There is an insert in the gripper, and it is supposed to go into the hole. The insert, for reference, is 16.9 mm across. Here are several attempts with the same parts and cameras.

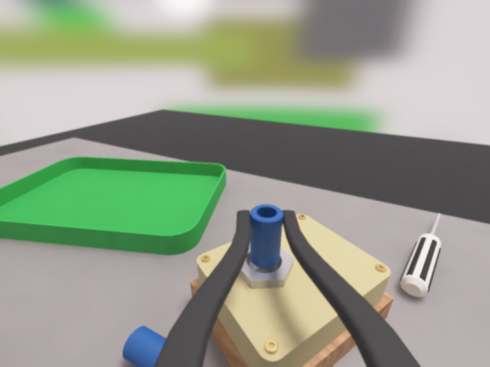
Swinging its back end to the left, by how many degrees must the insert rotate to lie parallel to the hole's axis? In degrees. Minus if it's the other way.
0

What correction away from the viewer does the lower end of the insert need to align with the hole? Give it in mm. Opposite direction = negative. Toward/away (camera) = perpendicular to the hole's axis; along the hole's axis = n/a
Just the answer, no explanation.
-0.4

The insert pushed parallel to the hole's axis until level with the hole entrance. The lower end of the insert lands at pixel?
[264, 259]

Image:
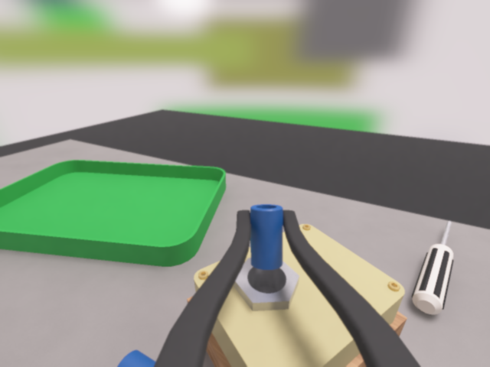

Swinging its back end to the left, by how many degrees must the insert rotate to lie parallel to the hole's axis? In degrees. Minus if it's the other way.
-3

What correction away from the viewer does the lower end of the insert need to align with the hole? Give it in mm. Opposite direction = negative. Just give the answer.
-4.5

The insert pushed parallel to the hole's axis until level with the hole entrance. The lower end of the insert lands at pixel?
[266, 270]

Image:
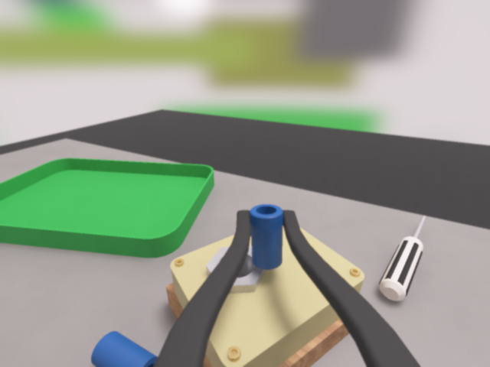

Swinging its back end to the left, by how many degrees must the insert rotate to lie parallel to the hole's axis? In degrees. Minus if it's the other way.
-3

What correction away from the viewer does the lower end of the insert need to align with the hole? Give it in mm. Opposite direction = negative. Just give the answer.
0.4

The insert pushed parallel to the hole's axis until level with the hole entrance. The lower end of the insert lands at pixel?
[266, 265]

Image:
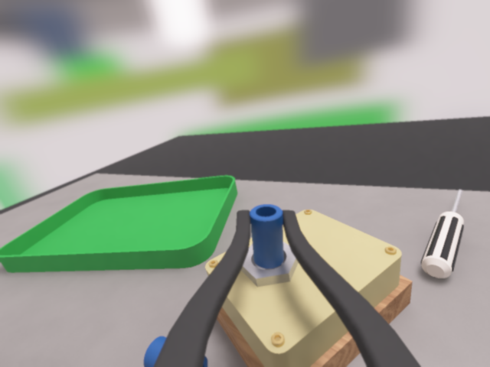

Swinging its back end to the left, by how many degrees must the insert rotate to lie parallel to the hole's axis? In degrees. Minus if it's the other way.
5

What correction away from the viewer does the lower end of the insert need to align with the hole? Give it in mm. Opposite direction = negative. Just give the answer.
2.1

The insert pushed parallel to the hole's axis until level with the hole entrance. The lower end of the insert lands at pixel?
[268, 259]

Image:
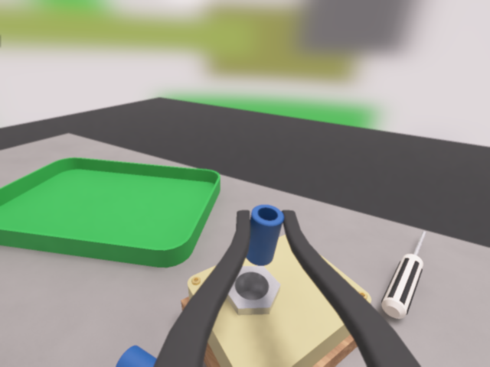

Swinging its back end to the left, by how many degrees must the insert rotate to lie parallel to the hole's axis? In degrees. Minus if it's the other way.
5

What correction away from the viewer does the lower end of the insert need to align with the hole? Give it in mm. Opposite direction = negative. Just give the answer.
-5.8

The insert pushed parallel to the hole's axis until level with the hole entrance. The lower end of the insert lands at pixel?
[257, 277]
